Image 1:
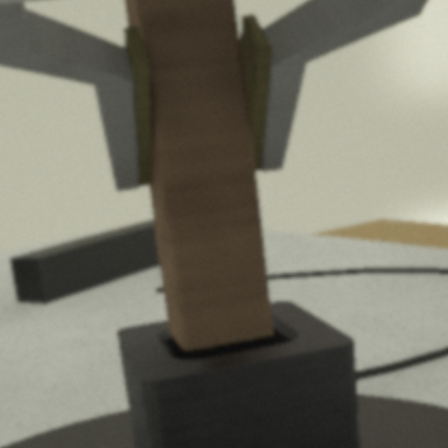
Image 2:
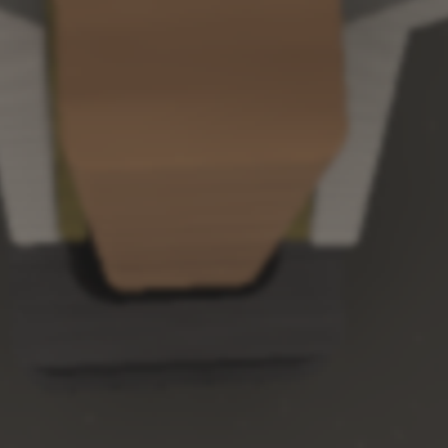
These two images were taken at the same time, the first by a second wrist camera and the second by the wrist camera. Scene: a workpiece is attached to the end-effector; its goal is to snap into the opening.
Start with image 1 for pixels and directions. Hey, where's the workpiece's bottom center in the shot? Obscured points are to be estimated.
(219, 332)
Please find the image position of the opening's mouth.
(225, 334)
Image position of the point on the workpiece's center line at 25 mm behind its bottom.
(203, 198)
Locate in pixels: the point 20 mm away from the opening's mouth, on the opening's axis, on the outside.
(213, 226)
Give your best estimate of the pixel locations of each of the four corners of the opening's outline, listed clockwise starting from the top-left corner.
(160, 331), (263, 313), (298, 338), (181, 360)
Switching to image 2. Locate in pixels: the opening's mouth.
(172, 195)
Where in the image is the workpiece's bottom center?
(179, 211)
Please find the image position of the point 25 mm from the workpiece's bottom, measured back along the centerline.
(183, 175)
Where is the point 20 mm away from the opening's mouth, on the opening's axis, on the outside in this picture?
(173, 166)
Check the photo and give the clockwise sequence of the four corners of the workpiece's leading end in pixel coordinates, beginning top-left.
(100, 141), (251, 134), (258, 282), (107, 289)
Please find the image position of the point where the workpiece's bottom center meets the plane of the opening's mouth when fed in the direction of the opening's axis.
(179, 211)
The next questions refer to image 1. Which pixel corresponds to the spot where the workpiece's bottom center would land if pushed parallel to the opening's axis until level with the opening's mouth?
(219, 333)
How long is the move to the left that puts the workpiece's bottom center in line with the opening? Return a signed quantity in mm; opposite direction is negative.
-1
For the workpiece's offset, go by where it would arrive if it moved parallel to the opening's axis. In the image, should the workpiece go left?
No
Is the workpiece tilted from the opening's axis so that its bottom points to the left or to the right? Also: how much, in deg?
0 degrees
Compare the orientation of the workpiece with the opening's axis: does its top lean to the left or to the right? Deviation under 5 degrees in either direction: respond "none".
none
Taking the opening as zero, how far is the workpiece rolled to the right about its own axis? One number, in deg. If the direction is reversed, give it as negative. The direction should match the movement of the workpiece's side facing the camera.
0
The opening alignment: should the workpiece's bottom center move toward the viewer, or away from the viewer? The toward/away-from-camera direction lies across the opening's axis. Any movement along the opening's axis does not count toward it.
toward
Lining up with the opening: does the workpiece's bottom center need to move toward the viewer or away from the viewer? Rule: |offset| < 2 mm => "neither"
neither
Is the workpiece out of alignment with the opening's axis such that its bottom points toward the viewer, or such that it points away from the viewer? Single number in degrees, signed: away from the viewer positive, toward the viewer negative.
0
